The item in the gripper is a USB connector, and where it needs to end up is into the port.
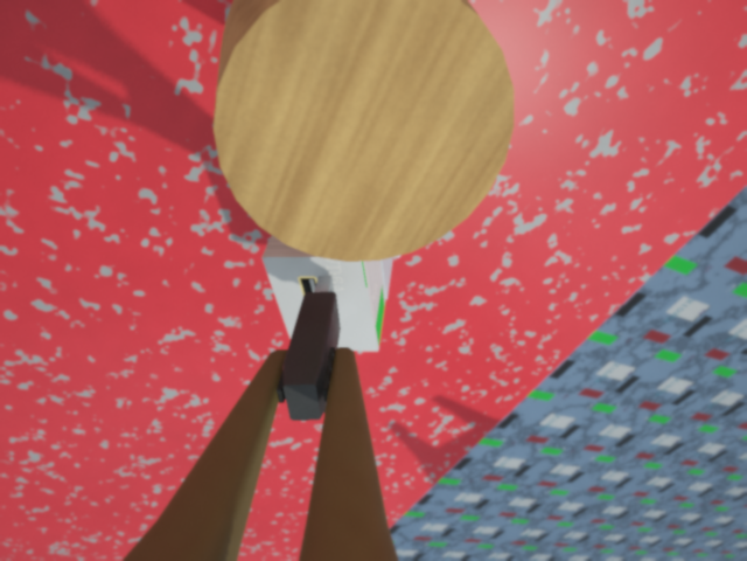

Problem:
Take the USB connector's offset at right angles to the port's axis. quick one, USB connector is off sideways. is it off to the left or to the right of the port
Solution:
to the right

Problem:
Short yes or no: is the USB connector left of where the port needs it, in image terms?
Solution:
No

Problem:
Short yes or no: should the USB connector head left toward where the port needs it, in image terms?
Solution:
Yes

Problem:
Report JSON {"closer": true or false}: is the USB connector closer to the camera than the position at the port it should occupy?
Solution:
{"closer": true}

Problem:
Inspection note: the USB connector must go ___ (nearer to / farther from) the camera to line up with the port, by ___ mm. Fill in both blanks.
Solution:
Farther from, 5.5 mm

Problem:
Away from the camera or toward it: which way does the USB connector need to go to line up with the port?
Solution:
away

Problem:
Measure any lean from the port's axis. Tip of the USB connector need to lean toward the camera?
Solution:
Yes
